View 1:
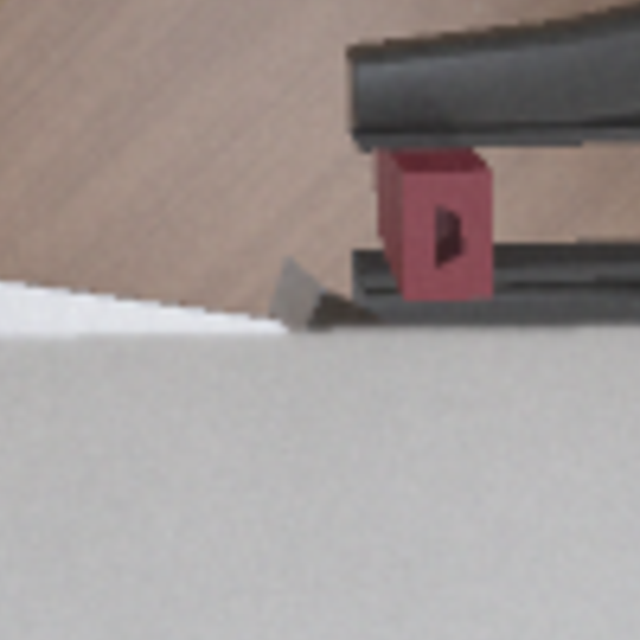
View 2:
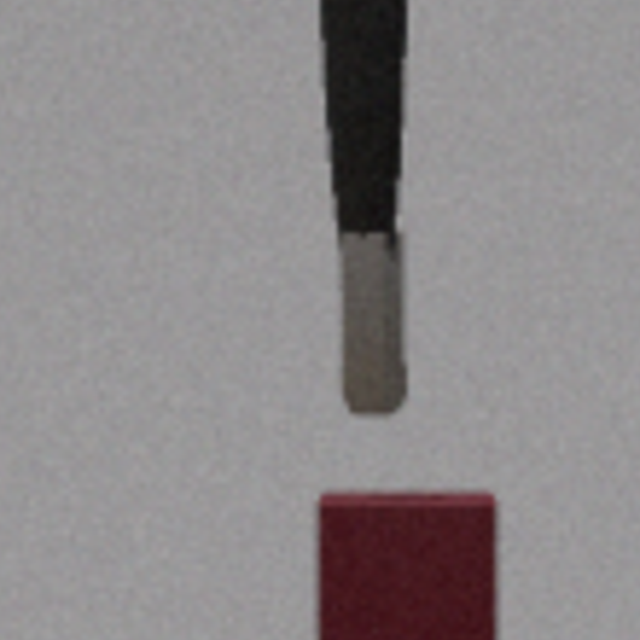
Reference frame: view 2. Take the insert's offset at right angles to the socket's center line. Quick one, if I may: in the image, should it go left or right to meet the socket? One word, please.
right
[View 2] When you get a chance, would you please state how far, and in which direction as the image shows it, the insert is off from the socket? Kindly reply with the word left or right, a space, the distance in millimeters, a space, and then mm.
left 3 mm
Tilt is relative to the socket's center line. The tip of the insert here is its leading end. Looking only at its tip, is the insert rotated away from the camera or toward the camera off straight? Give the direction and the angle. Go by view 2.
Away from the camera, 11°
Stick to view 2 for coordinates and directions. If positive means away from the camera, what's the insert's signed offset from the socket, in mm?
+14 mm
